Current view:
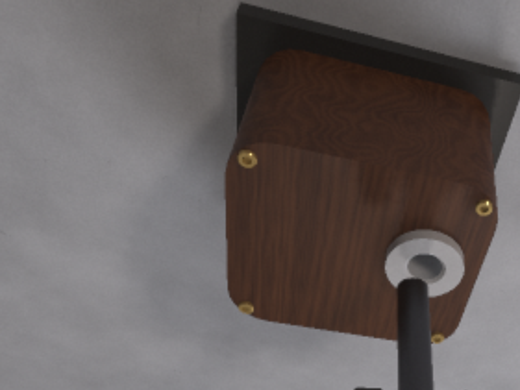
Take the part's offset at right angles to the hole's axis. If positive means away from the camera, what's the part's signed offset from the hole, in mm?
-2.2 mm

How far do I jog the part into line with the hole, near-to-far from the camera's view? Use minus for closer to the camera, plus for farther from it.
+2.2 mm

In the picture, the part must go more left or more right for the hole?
More right

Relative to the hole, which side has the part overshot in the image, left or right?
Left

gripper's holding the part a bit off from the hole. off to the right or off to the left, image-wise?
to the left

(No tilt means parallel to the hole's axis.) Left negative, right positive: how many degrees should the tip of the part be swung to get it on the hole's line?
3°
